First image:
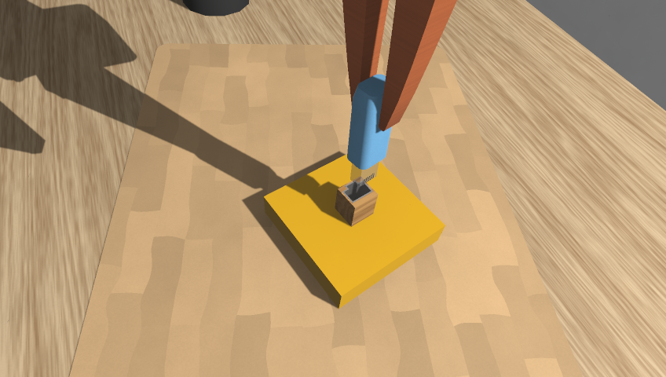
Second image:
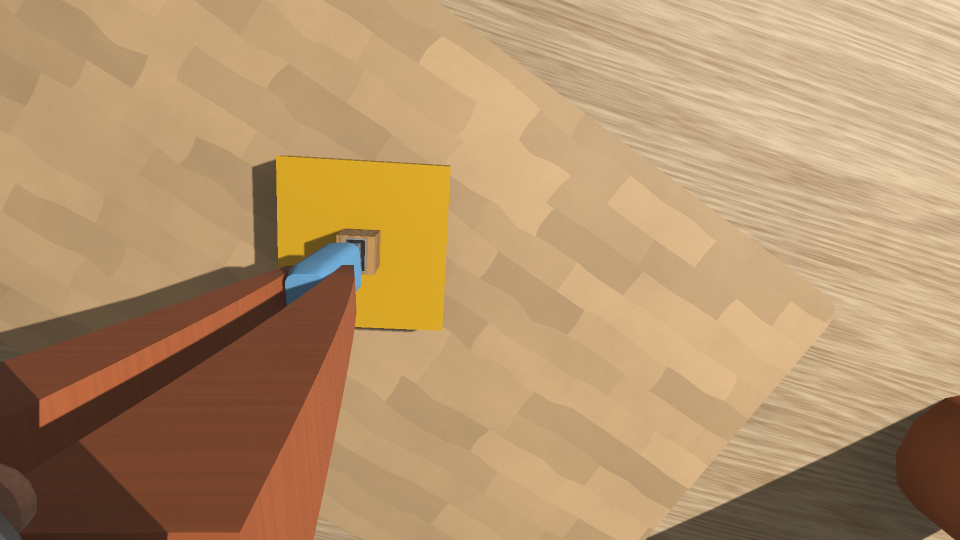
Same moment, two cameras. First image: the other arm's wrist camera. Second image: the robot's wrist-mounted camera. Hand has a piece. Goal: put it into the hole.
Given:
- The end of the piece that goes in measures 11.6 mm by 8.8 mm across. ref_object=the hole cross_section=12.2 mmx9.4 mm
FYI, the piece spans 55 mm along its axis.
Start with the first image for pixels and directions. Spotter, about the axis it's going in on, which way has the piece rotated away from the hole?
Counterclockwise
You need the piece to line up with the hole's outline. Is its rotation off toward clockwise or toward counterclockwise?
It's off toward counterclockwise.
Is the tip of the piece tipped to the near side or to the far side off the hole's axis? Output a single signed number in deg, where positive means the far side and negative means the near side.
-1.7
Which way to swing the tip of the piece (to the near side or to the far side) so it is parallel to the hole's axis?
far side
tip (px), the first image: [363, 177]
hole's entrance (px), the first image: [357, 191]
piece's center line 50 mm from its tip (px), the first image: [375, 95]
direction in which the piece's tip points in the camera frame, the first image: [-0.04, 0.64, 0.76]
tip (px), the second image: [352, 258]
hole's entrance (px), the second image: [355, 255]
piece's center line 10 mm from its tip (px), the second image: [346, 263]
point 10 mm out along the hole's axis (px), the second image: [350, 260]
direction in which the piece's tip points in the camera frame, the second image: [0.00, -0.22, 0.98]
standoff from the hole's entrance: 11.1 mm
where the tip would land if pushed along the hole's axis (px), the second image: [357, 252]
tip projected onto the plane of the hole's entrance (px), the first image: [360, 191]
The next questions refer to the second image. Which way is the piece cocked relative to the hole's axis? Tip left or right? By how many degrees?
right, 2.7°
